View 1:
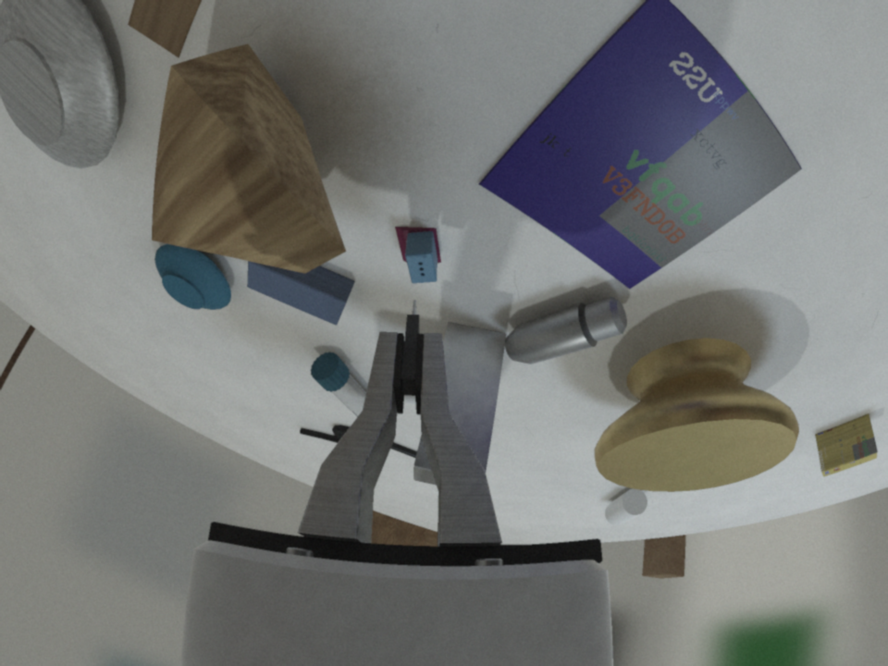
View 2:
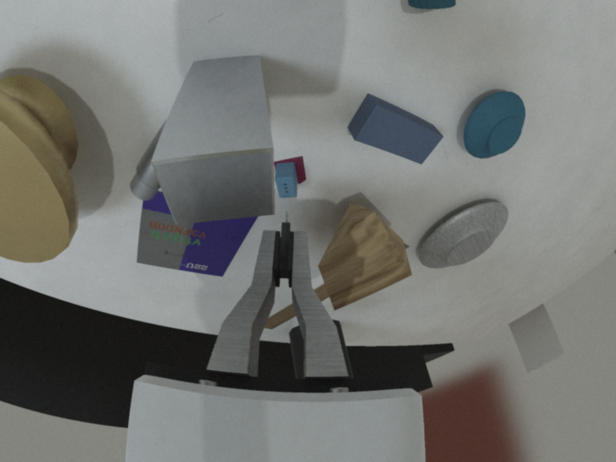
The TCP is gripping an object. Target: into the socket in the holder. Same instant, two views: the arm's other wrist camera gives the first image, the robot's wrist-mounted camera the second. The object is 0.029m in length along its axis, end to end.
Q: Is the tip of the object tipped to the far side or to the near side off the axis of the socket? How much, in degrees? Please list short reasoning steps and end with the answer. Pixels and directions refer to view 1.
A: If it were straight, the object would be seen about 50° from end-on
It's seen about 48° from end-on
Its tail end leans 50 - 48 = 2° to the near side, so its tip points to the far side
Final answer: 2° to the far side

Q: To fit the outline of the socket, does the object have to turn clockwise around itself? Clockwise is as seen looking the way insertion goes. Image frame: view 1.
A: No
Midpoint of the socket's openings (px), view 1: [421, 269]
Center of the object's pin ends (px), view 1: [415, 306]
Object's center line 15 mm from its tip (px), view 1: [411, 345]
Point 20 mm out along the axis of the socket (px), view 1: [418, 316]
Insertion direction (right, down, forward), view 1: [0.01, -0.80, 0.60]
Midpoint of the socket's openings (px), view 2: [286, 188]
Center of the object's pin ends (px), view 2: [286, 215]
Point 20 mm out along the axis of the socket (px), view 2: [283, 220]
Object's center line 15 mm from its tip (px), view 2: [285, 244]
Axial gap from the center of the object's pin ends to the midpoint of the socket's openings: 16.5 mm
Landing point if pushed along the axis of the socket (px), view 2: [288, 188]
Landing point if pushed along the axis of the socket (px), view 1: [417, 268]
